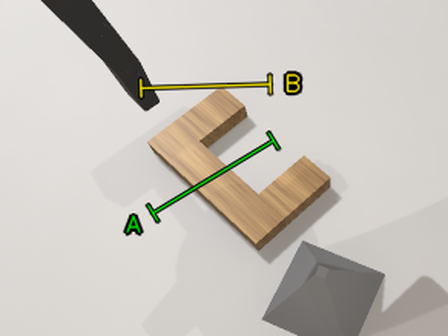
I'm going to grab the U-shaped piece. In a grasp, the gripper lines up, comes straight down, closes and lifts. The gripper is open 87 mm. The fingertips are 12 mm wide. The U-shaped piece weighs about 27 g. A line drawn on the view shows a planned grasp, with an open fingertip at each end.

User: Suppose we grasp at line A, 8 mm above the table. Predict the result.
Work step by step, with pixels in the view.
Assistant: Open fingertips: (152, 213) and (273, 140)
Way in: clear.
The fingers overlap it by 3 mm from their tips.
Width at the pads: 24 mm
Once gripped, the pads press on it about 10° from head-on.
Weight: about 27 g
Center of mass: (232, 170), 14 mm horizontally from the middle of where it's gripped
The pads can hold that.
Answer: It's held firmly, and lifts cleanly.
